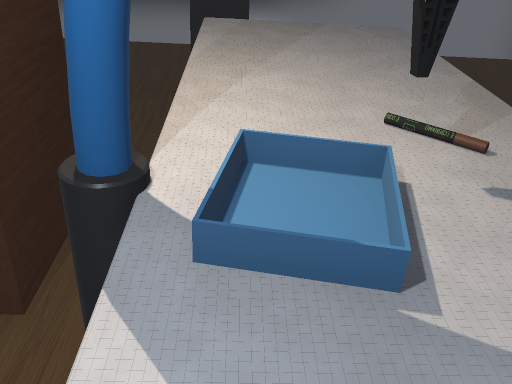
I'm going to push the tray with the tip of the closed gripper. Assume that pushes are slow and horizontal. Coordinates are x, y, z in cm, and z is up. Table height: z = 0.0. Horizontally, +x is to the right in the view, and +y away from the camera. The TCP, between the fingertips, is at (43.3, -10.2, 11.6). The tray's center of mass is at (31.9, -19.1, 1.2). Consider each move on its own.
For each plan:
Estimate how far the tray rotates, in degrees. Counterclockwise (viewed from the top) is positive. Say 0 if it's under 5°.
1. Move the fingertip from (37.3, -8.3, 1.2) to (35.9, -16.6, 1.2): -12
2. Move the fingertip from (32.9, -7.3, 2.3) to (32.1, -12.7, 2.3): 0
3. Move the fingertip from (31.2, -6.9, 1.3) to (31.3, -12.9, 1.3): 0
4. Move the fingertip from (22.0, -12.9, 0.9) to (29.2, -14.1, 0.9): -16
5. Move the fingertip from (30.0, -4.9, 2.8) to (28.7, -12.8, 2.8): 10
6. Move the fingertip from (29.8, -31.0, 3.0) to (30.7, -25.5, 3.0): 0
